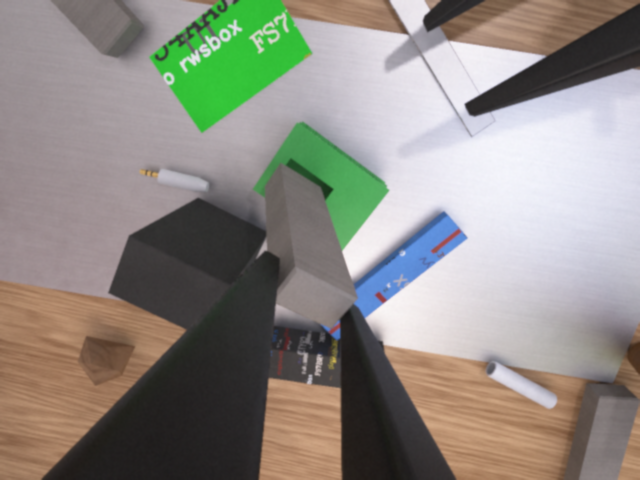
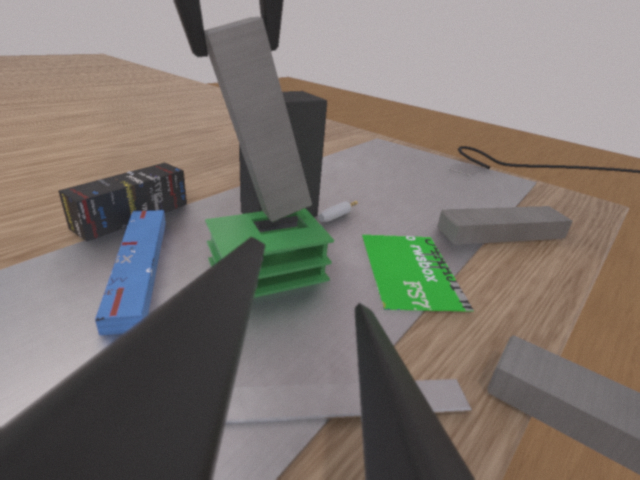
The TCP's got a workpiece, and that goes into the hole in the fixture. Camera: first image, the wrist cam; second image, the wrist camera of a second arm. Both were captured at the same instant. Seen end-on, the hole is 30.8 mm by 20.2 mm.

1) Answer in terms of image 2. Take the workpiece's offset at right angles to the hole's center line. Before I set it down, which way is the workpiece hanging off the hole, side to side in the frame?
Right

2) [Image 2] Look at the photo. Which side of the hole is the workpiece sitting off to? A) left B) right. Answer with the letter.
B

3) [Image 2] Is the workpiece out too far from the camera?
Yes

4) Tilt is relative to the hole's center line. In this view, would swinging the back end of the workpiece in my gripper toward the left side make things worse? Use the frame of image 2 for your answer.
Yes

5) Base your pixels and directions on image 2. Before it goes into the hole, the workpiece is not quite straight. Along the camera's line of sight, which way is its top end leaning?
Toward the camera

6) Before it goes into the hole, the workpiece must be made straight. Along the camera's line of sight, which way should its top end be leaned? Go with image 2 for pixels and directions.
Away from the camera
